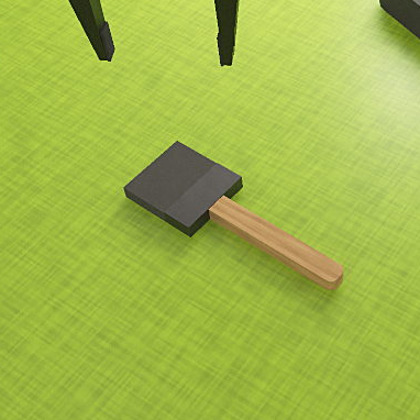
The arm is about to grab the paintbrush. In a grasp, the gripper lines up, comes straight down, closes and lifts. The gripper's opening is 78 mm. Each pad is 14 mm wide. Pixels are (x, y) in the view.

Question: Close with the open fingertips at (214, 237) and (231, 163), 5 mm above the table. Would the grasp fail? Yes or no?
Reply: No
